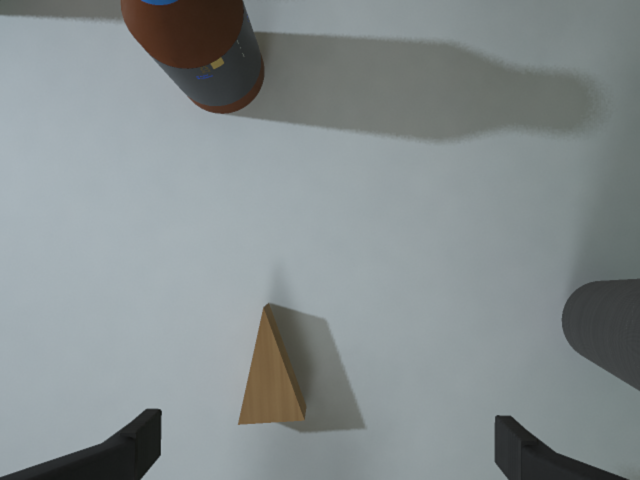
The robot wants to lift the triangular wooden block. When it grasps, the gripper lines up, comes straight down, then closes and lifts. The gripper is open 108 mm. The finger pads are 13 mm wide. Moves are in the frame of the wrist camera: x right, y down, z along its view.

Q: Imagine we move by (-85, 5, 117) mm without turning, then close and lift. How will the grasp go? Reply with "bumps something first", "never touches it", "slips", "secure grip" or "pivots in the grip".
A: bumps something first

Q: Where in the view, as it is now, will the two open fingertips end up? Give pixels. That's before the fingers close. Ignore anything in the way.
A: (86, 356) and (270, 359)

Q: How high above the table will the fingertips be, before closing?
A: 11 mm

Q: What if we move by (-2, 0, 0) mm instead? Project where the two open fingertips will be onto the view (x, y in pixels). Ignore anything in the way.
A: (156, 432) and (488, 439)

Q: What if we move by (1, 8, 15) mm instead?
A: (180, 437) and (482, 444)

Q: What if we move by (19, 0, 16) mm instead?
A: (229, 413) and (530, 419)

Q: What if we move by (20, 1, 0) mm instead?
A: (224, 434) and (557, 441)
